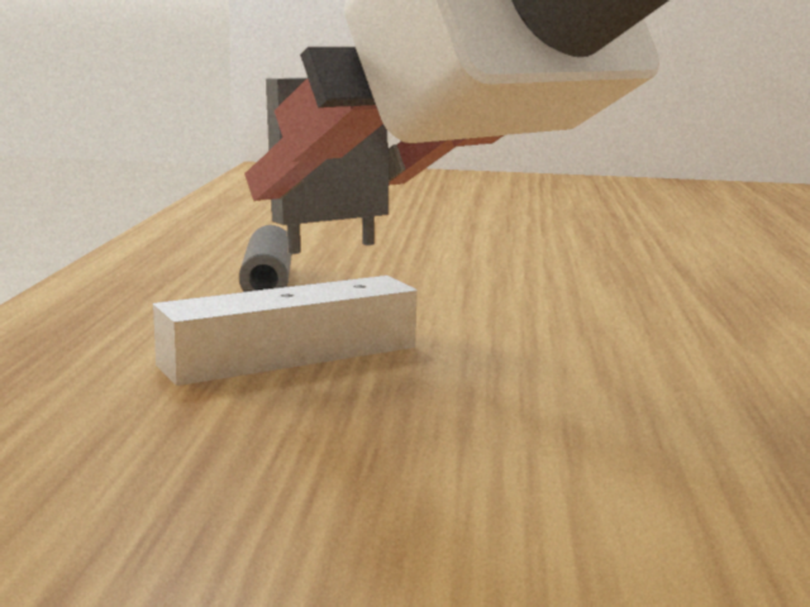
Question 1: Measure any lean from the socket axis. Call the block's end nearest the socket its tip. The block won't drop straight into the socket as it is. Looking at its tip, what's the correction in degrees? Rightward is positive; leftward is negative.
-2°
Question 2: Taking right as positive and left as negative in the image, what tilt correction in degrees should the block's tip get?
-2°
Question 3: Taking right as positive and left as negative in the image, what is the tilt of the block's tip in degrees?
2°
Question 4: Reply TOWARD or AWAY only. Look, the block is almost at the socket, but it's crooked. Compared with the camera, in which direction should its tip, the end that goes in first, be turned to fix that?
AWAY
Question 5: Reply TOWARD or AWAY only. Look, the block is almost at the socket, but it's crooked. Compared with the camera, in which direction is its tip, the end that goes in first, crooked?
TOWARD
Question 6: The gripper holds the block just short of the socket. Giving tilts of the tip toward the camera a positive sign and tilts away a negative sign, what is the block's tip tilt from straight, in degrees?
+3°
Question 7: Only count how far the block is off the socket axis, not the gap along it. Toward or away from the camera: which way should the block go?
Away from the camera
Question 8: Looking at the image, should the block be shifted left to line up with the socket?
Yes
